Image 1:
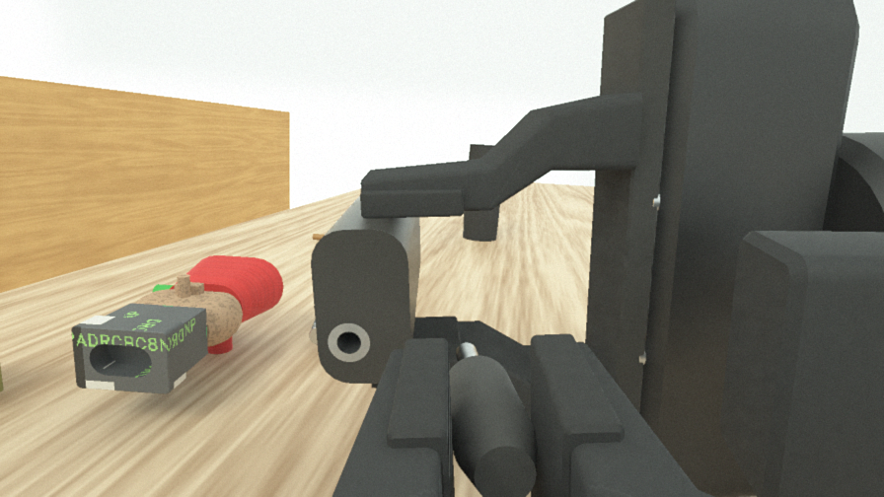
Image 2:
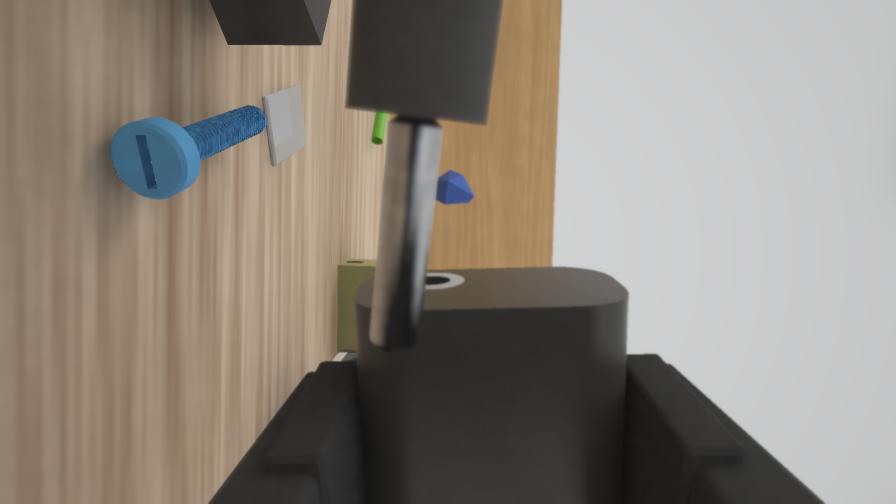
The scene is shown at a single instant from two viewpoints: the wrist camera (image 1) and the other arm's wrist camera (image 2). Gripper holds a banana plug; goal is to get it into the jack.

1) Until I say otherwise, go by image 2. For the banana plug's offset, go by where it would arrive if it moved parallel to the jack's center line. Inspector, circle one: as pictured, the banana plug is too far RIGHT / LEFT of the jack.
Left
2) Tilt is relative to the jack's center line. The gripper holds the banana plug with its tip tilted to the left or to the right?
The tip is tilted to the left.
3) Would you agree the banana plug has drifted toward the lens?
Yes
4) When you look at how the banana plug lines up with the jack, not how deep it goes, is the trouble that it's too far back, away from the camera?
No
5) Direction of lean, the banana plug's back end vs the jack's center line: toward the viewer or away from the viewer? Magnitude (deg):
toward, 3°
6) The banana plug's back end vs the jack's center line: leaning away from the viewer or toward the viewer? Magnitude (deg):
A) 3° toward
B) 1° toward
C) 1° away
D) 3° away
A
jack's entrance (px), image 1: (349, 342)
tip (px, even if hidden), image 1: (465, 352)
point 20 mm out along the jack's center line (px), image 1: (327, 399)
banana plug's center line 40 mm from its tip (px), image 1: (500, 460)
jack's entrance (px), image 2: (431, 280)
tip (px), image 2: (393, 344)
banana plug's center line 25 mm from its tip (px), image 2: (427, 14)
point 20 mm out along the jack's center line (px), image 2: (425, 110)
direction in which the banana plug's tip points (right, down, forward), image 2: [-0.12, 0.96, 0.24]
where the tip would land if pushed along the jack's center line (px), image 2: (394, 349)
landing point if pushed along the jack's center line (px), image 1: (465, 351)
